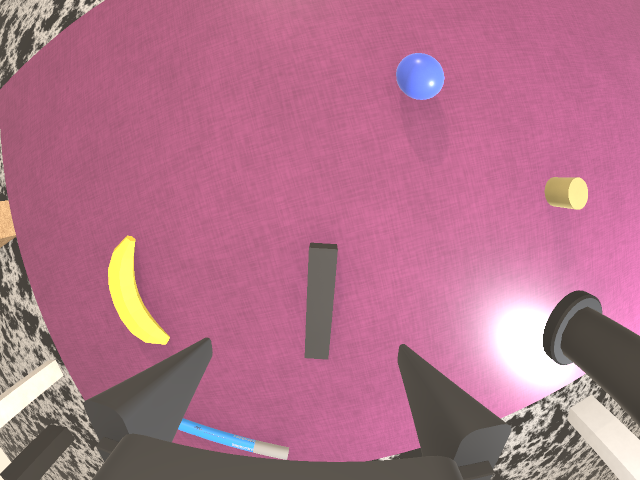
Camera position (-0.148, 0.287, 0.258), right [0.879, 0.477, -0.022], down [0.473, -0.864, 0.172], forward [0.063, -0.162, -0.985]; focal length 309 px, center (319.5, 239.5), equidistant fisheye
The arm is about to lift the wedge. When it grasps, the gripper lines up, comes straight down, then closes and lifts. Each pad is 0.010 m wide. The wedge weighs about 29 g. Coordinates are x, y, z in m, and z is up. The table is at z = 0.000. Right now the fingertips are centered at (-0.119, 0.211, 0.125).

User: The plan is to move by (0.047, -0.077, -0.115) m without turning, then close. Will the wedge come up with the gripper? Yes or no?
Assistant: No

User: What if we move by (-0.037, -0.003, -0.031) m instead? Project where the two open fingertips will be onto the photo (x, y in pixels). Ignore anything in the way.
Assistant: (176, 297) and (330, 304)

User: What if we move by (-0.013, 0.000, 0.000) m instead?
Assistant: (191, 334) and (377, 343)

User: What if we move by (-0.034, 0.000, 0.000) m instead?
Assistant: (157, 314) and (340, 325)

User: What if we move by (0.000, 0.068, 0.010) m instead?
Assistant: (263, 233) and (481, 238)
